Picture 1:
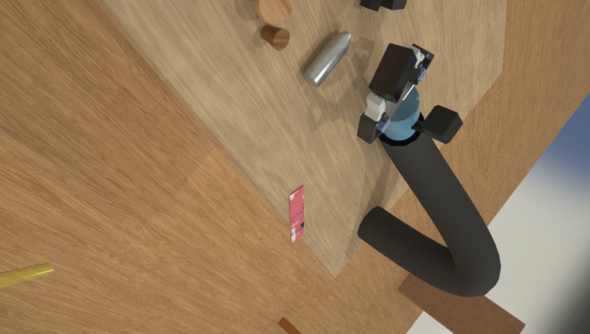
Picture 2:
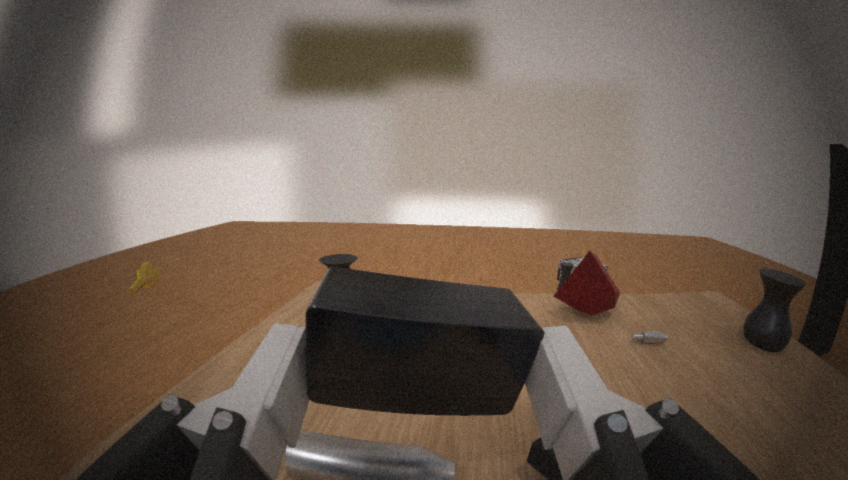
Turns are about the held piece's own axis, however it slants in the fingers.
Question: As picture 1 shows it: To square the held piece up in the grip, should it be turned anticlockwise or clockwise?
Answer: Clockwise
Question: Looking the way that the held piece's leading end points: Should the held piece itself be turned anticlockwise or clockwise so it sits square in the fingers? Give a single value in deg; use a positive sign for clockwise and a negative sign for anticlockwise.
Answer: -9
